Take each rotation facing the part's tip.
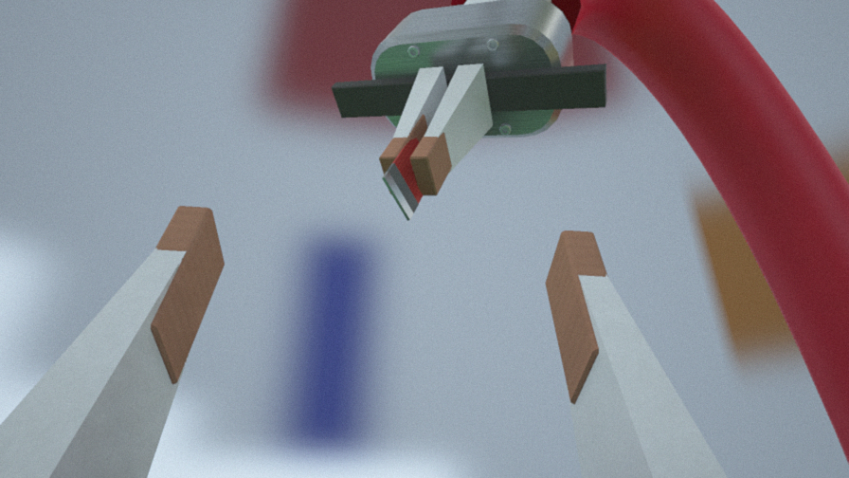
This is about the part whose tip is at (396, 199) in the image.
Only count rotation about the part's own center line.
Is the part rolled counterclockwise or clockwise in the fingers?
Counterclockwise

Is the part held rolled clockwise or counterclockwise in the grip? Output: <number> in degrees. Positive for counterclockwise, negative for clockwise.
18.6
